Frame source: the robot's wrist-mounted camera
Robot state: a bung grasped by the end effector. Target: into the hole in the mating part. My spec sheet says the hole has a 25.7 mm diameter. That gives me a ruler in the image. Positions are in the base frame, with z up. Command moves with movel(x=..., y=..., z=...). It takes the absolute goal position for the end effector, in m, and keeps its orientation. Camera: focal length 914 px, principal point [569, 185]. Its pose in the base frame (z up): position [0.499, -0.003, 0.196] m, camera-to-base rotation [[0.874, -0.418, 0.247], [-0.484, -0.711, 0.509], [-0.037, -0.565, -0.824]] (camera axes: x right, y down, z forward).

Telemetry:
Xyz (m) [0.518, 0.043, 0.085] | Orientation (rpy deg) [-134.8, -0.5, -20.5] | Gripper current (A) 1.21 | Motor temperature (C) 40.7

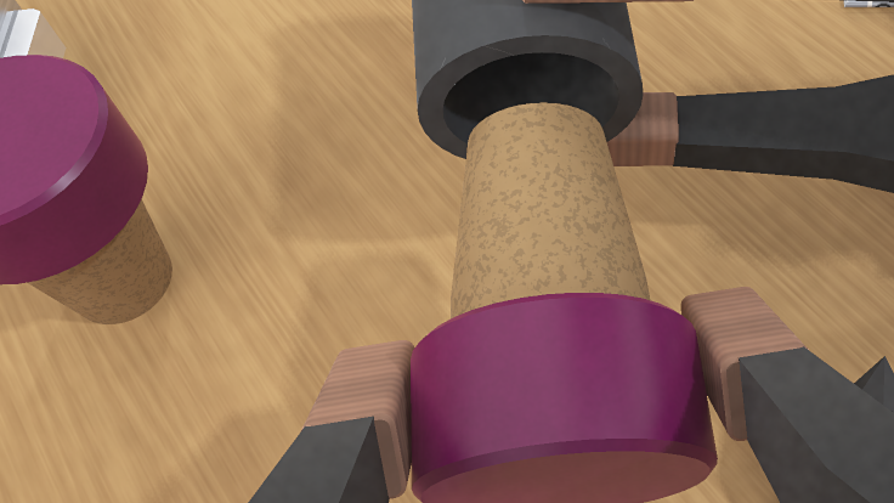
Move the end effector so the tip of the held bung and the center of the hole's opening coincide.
movel(x=0.521, y=0.050, z=0.083)
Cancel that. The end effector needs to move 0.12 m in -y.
movel(x=0.518, y=-0.077, z=0.085)
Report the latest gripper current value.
1.21 A
